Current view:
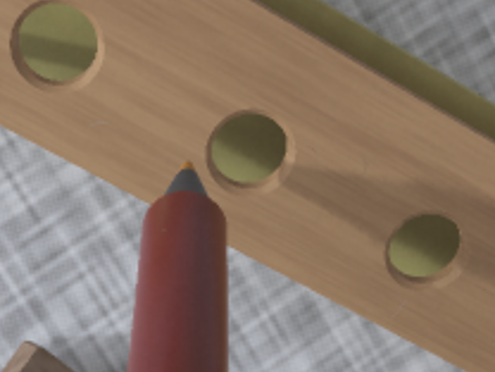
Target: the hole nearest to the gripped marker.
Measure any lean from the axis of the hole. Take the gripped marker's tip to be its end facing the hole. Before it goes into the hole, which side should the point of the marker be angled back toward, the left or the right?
It should be angled back toward the left.

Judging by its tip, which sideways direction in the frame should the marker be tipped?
Left

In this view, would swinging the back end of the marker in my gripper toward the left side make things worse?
Yes

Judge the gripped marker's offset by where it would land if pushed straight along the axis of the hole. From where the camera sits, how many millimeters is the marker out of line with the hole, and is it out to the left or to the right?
12 mm, to the left

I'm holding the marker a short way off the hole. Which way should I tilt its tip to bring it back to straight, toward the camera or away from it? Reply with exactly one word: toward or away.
away

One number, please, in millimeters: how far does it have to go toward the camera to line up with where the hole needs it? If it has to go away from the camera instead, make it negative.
-4 mm

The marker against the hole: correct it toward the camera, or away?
away

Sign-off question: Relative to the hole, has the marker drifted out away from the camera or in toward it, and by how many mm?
In toward the camera, 4 mm
